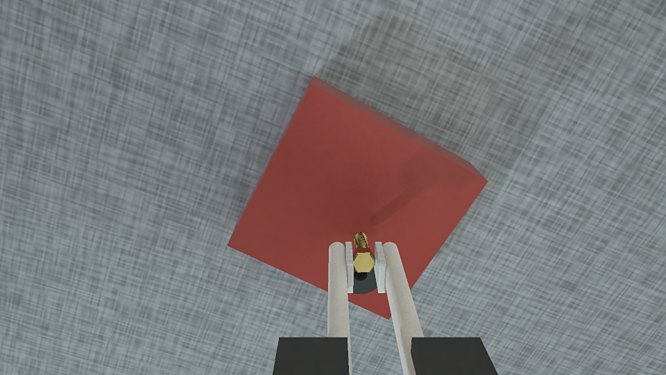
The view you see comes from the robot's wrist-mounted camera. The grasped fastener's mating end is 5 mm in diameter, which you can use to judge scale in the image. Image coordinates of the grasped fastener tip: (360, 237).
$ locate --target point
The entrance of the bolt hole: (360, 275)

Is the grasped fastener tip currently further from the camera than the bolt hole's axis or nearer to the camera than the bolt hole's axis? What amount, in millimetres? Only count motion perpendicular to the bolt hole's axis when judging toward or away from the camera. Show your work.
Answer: Tip at (360, 237), bolt hole at (360, 275)
Gap along the axis ≈ 3.5 mm
Pushed straight in, it lands at (359, 233)
Its miss has a component of 41.5 px nearer to the camera
Scale that way ≈ 2.14 px/mm
Offset = 41.5 / 2.14 = 19.4 mm
Answer: 19.4 mm nearer

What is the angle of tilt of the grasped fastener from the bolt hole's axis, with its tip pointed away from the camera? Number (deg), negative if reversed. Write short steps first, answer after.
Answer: Tip at (360, 237)
20 mm back along its center line: (363, 262)
If it were straight, that would be at (364, 264)
The difference has a component of 1.8 px nearer to the camera
At about 2.47 px/mm, that's 1.8 / 2.47 = 0.7 mm
Its rear end leans asin(0.7 / 20) = 2° that way, so its tip points further from the camera
Answer: +2

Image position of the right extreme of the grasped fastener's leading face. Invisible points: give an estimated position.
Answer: (366, 236)

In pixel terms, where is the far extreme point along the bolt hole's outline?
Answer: (361, 280)

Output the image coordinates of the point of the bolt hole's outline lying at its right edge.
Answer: (367, 274)

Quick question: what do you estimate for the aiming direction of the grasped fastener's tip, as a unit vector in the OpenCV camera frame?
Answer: [0.00, -0.33, 0.94]

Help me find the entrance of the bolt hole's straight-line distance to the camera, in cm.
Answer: 18.8 cm

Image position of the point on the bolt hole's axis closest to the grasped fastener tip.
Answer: (361, 279)

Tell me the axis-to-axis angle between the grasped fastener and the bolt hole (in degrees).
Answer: 2
